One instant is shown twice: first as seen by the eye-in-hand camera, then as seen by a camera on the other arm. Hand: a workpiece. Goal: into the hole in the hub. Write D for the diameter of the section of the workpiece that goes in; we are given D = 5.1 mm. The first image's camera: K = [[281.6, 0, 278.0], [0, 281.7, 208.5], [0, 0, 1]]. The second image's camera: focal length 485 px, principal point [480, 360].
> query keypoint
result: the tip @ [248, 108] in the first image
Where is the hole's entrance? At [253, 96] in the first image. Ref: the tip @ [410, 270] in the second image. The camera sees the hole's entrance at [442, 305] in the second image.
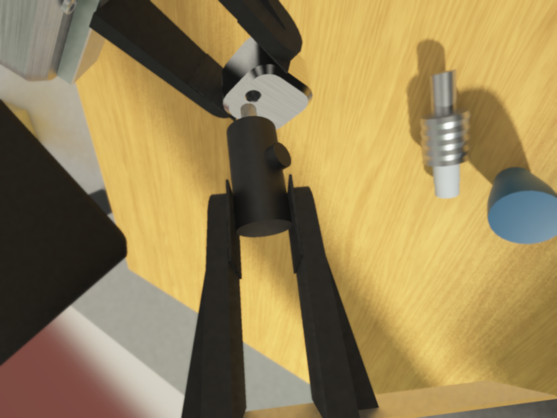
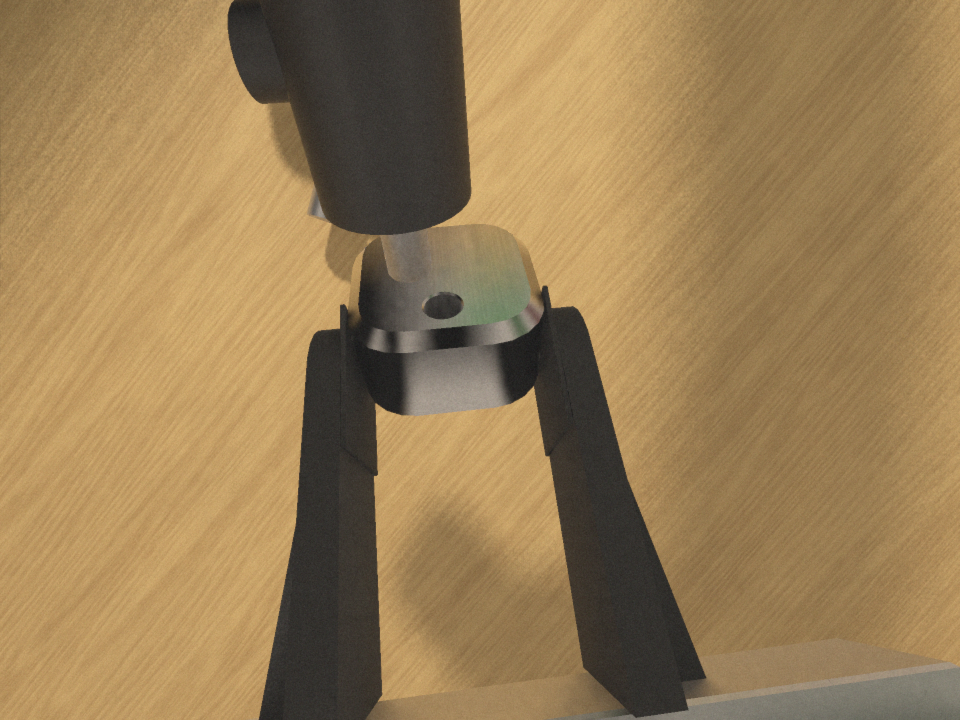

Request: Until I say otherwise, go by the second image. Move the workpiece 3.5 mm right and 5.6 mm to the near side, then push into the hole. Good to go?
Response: No. That move goes the wrong way. Swing the workpiece's back end 2.0° to the near side, pivoting on its tip. Shift the workpiece 3.5 mm right and 5.6 mm to the far side. Then push it straight in.
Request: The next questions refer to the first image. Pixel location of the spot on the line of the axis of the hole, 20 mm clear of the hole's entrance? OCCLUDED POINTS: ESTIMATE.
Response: [258, 144]
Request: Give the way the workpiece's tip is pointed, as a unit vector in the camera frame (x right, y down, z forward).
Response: [-0.15, -0.93, 0.34]
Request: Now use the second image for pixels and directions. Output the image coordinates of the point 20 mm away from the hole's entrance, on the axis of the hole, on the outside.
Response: [427, 165]
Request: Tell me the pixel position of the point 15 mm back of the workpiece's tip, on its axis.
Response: [386, 135]
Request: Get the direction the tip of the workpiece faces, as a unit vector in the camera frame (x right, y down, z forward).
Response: [0.05, 0.70, 0.71]
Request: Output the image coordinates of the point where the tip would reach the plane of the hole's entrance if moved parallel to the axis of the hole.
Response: [421, 336]
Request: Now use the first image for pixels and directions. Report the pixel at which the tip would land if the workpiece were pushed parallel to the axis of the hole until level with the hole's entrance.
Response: [245, 82]
